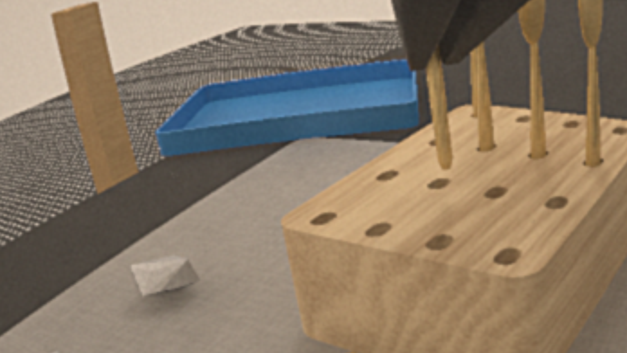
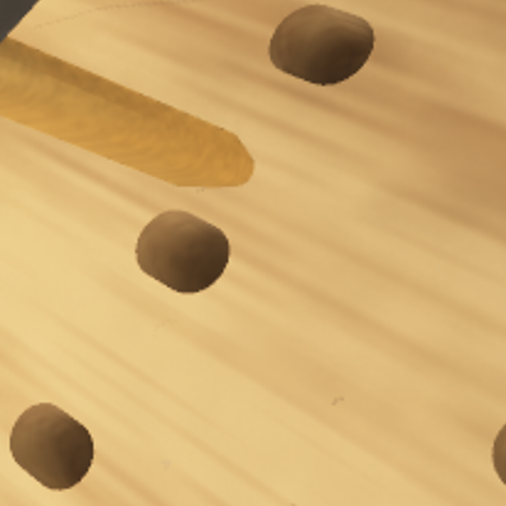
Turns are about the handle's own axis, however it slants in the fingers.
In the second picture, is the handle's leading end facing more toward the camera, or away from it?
away

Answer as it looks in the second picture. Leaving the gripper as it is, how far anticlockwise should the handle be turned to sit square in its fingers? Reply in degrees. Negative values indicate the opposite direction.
26.0

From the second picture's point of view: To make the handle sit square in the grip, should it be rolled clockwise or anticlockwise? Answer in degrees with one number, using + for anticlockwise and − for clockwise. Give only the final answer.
26.0

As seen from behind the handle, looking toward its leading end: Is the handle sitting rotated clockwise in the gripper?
yes

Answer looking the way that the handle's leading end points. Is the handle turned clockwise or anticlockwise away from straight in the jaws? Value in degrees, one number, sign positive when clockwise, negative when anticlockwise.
26.0
